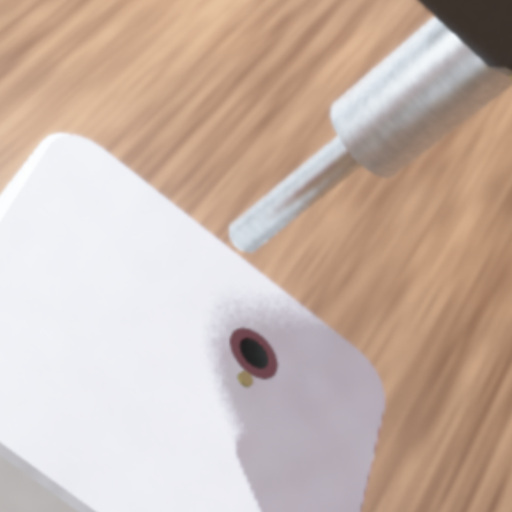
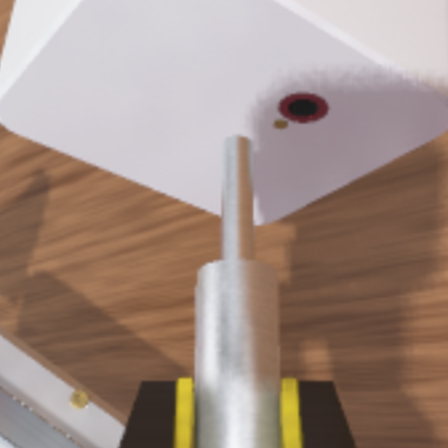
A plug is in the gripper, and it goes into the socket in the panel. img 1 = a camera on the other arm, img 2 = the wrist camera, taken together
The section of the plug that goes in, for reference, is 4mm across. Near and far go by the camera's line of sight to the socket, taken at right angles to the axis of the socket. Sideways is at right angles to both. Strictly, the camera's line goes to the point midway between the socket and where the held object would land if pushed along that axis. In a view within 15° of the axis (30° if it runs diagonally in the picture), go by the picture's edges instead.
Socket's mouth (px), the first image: (253, 353)
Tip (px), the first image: (239, 240)
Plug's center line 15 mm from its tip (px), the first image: (342, 156)
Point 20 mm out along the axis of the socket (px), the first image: (376, 252)
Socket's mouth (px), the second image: (303, 108)
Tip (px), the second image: (237, 140)
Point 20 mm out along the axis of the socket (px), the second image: (297, 238)
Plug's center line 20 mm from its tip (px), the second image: (237, 290)
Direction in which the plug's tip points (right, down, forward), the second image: [0.00, -0.92, 0.38]
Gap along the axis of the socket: 10.4 mm
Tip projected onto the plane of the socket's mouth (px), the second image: (243, 72)
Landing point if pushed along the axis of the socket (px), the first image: (182, 293)
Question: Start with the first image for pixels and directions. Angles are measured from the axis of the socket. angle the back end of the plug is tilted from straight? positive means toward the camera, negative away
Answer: -2°
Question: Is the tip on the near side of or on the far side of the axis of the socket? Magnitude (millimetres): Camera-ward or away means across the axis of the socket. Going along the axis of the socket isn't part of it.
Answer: Near side, 2.6 mm
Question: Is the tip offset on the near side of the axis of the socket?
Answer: Yes
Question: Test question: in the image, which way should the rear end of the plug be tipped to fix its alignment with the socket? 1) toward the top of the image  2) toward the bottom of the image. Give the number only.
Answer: 1
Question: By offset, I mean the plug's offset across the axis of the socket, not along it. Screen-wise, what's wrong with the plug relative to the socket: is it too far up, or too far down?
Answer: It's too far up on the screen.
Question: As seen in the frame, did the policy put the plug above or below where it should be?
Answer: Above
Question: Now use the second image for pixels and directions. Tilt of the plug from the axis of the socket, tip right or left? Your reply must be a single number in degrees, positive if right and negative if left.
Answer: -4
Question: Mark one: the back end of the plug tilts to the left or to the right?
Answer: right
